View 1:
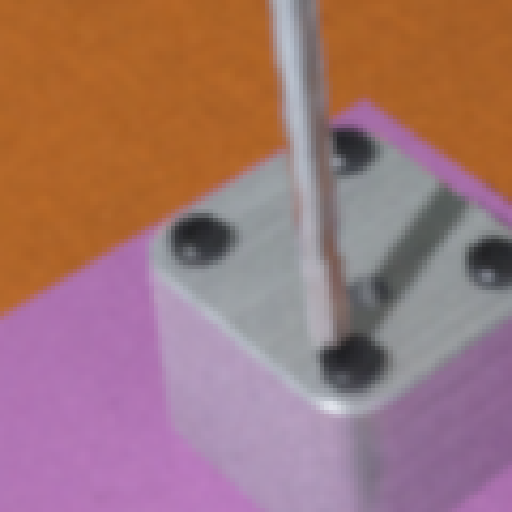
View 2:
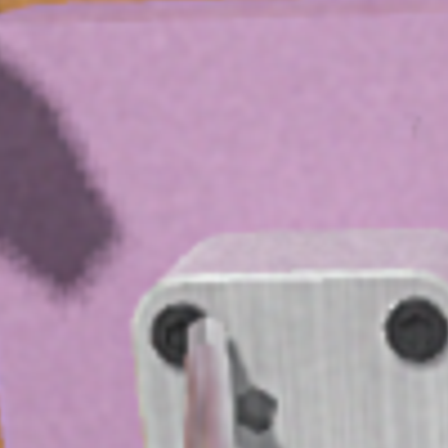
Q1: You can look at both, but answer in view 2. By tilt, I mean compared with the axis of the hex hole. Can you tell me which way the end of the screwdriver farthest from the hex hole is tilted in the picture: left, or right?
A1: Right

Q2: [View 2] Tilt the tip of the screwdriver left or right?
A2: Right

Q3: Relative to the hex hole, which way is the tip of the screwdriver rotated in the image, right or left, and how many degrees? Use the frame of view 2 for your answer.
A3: Left, 10 degrees

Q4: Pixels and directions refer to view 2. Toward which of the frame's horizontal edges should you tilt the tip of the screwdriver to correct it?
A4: Toward the bottom edge

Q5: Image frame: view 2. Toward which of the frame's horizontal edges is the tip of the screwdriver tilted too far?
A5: Toward the top edge

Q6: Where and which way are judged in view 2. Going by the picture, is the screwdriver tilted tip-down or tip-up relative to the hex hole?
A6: tip-up

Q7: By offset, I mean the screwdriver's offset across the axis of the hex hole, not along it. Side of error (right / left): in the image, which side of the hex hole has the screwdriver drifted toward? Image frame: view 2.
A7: Left

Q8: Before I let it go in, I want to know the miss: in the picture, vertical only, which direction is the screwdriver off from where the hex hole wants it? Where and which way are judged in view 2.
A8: Up

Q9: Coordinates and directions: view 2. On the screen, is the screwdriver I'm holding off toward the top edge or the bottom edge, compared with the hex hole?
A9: top

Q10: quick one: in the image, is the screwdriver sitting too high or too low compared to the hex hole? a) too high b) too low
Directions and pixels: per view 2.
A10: a
